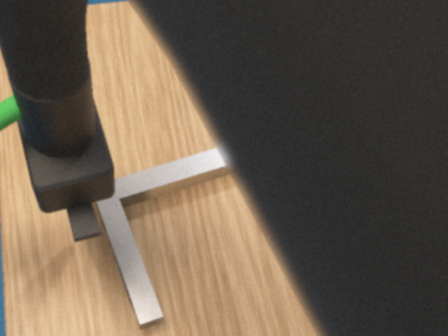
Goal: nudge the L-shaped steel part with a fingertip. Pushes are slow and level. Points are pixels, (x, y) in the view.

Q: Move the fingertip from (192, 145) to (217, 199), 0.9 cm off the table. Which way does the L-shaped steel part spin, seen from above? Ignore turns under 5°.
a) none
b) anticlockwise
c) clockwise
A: c
